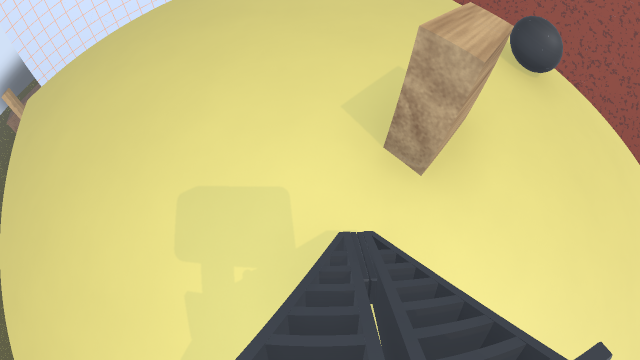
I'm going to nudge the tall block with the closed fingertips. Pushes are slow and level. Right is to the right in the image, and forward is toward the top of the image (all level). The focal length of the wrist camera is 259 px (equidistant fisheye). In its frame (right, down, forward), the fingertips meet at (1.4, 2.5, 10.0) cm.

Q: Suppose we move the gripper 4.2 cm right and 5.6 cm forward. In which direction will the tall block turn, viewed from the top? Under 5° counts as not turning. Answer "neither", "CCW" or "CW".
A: neither

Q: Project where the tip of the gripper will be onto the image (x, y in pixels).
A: (425, 135)

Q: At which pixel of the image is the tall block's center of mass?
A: (451, 85)
